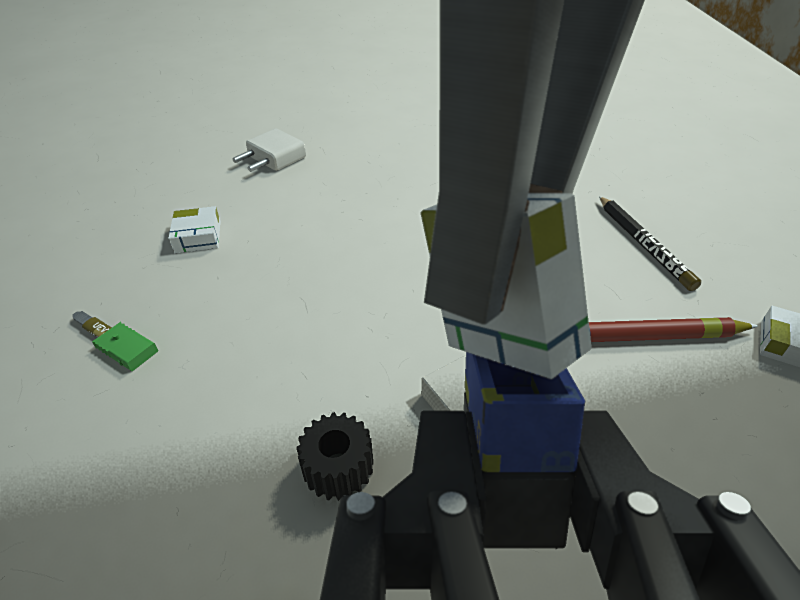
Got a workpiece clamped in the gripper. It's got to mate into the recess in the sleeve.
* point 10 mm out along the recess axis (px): (522, 314)
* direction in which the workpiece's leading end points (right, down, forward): [0.21, 0.92, 0.34]
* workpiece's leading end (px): (515, 349)

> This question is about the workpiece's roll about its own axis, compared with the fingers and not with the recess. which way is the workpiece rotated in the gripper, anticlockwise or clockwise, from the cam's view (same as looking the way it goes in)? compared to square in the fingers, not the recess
clockwise

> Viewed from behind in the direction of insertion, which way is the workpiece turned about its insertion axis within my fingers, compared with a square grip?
Clockwise
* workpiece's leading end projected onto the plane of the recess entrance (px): (514, 366)

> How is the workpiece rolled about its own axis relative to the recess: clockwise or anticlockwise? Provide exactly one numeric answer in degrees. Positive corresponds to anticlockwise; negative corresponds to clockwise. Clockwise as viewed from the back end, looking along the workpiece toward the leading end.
39

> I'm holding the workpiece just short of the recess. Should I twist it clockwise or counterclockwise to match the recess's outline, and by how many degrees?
Clockwise, 39 degrees.
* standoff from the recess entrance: 3.9 mm
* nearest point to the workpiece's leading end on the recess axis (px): (520, 342)
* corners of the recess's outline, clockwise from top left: (478, 331), (535, 331), (568, 394), (497, 394)
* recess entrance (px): (518, 359)

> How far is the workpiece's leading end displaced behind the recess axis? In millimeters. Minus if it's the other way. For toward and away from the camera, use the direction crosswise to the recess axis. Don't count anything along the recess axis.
-3.4

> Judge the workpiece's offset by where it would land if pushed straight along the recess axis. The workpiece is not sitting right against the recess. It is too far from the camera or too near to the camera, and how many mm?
Too near to the camera, by 3.4 mm.
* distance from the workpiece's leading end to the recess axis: 3.5 mm
